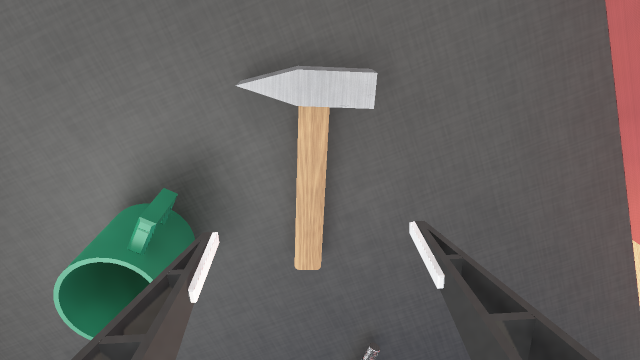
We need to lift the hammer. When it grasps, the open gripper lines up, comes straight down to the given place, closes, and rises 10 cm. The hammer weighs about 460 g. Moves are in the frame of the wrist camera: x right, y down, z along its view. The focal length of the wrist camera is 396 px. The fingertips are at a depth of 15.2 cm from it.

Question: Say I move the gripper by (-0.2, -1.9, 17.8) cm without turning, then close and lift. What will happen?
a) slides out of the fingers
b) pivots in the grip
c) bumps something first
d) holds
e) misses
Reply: b

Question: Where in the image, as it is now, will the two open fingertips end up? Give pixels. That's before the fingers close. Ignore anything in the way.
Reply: (271, 183) and (358, 179)

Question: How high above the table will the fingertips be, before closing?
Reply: 1.0 cm
